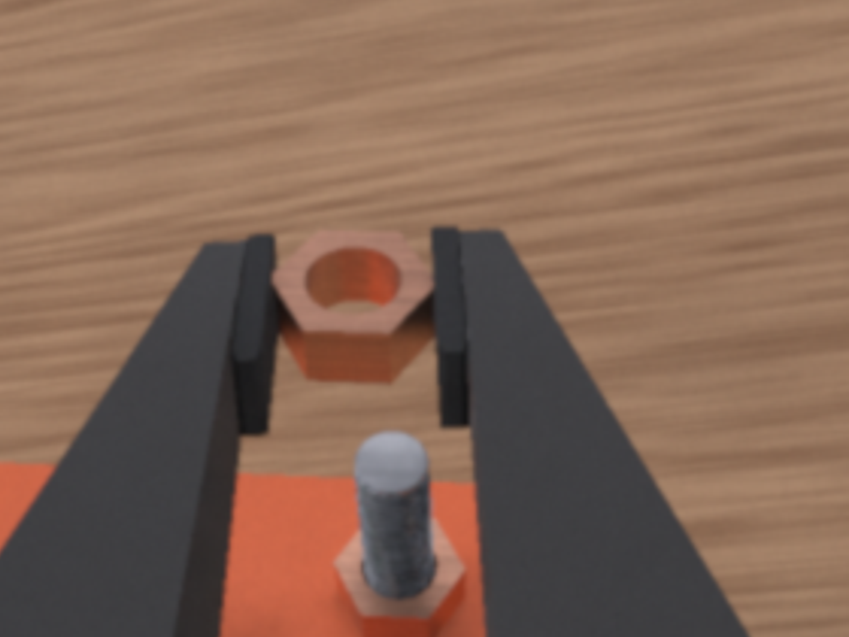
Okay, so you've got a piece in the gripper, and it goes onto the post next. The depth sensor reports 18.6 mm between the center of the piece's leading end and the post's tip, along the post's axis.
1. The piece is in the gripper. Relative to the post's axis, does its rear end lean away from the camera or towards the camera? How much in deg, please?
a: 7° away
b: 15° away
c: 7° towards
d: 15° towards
a
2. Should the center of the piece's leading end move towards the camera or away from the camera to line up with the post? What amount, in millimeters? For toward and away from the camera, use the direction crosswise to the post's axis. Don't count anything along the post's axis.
Away, 1.8 mm
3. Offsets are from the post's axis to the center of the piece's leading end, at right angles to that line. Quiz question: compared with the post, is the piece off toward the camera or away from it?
Toward it
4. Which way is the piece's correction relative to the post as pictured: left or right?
Right
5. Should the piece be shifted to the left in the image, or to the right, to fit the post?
It should be shifted to the right.
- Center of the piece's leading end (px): (356, 334)
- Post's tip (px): (391, 461)
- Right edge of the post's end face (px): (428, 458)
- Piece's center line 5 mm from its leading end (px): (353, 281)
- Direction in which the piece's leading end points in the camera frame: [0.06, 0.72, 0.69]
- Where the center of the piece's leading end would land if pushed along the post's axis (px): (369, 482)
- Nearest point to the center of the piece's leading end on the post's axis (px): (380, 311)
